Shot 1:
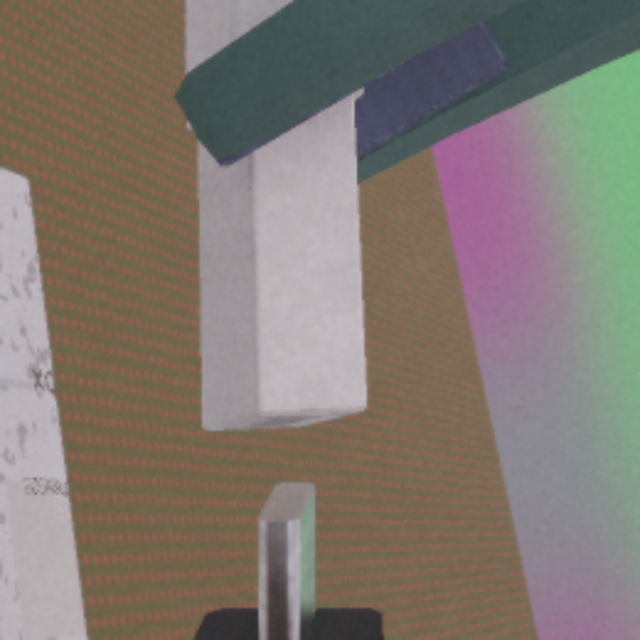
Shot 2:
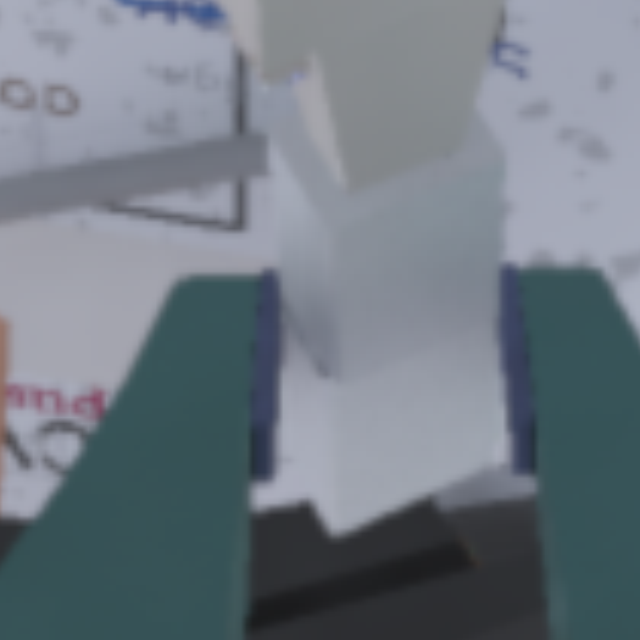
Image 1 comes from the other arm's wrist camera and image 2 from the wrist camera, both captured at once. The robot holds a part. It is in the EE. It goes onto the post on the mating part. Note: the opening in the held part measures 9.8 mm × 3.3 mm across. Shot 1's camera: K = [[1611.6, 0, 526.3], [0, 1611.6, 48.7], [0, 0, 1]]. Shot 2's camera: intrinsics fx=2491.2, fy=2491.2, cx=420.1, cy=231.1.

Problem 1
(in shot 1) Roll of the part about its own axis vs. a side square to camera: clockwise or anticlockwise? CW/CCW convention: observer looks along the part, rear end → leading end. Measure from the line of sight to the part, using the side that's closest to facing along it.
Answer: anticlockwise
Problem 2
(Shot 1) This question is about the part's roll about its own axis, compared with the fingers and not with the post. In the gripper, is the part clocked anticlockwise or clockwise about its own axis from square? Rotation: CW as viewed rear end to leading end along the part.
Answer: anticlockwise
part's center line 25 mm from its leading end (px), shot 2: (388, 277)
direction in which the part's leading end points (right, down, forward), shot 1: [0.07, 0.96, -0.27]
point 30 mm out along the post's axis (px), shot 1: (285, 90)
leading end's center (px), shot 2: (393, 463)
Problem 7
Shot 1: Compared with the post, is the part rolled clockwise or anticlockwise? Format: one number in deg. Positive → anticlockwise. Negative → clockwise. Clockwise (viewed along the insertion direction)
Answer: 26
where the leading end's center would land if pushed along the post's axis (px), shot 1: (282, 526)
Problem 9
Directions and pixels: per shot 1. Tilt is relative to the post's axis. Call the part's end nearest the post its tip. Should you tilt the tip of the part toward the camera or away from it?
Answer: away
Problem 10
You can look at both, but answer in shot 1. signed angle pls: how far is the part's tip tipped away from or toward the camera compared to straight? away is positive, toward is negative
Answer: -17°
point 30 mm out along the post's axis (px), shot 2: (376, 304)
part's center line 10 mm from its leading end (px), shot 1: (277, 277)
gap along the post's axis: 7.3 mm
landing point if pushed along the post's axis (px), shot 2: (420, 502)
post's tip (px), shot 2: (492, 484)
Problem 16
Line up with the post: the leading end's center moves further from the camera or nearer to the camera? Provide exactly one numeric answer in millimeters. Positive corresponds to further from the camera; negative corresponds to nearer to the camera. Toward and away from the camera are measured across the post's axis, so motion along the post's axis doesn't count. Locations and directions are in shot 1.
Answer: 6.0
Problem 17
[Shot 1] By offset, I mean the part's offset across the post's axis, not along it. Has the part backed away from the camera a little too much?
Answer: No
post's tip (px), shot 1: (287, 500)
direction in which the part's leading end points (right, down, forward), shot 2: [0.00, 0.59, 0.81]
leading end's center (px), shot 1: (281, 421)
